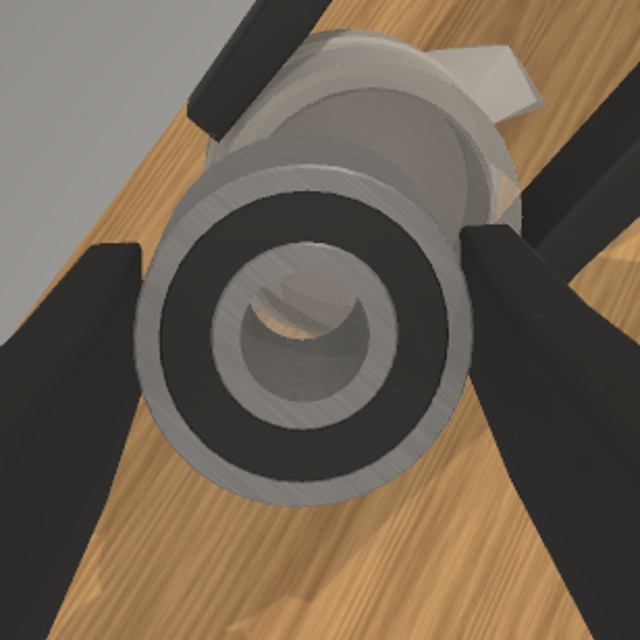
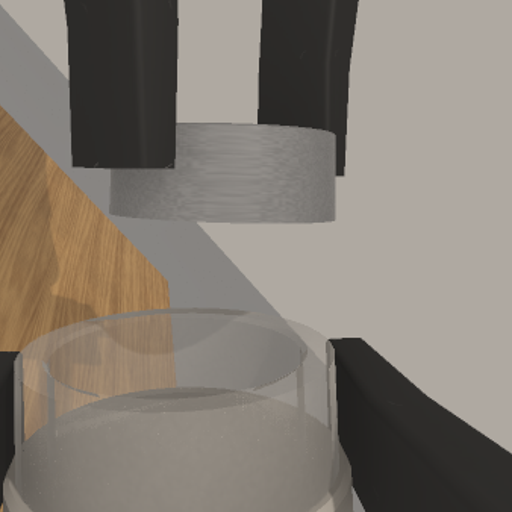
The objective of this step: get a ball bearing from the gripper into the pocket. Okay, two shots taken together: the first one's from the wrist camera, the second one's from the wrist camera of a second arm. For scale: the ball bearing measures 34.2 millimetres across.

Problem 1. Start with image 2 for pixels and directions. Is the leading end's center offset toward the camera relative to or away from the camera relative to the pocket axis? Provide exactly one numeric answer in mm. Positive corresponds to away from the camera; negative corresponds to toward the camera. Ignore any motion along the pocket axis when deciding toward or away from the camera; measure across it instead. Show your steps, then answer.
Image 2: leading end at (221, 215), pocket at (175, 347)
Image 1: leading end at (303, 282), pocket at (369, 220)
Let g be the gap along the axis, d the offset away from image 2's camera, and s the offset to the right in image 2
s ≈ 7.2 mm
In image 2 it looks 18.5 mm out along the axis: 0.96 g + 0.29 d - 0.01 s = 18.5
In image 1 it looks -9.8 mm across the axis (right is positive): -0.93 d - 0.38 s = -9.8
Solving: g = 17.1 mm, d = 7.6 mm
Answer: +7.6
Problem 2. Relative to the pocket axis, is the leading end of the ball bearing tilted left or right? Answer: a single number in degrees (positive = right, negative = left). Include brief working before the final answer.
Leading end at (221, 215)
10 mm back along its center line: (222, 150)
If it were straight, that would be at (219, 150)
The difference has a component of 3.5 px right
At about 6.47 px/mm, that's 3.5 / 6.47 = 0.5 mm
Its tail end leans asin(0.5 / 10) = 3° that way, so its leading end points left
Answer: -3
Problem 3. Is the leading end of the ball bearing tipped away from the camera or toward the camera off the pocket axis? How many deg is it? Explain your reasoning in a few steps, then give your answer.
If it were straight, the ball bearing would be seen about 84° from end-on
It's seen about 87° from end-on
Its tail end leans 87 - 84 = 3° away from the camera, so its leading end points toward the camera
Answer: toward, 3°
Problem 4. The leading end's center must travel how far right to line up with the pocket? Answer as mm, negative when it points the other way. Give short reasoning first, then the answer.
Leading end at (221, 215), pocket at (175, 347)
Gap along the axis ≈ 17.1 mm
Pushed straight in, it lands at (224, 329)
Its miss has a component of 49.7 px right
Scale that way ≈ 6.9 px/mm
Offset = 49.7 / 6.9 = 7.2 mm
Answer: -7.2
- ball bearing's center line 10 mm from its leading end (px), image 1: (304, 324)
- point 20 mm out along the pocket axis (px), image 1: (398, 283)
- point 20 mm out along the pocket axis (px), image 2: (171, 201)
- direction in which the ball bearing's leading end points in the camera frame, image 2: [-0.03, 0.99, -0.12]
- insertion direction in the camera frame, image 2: [0.03, 1.00, -0.07]
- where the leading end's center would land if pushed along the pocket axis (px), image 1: (292, 227)
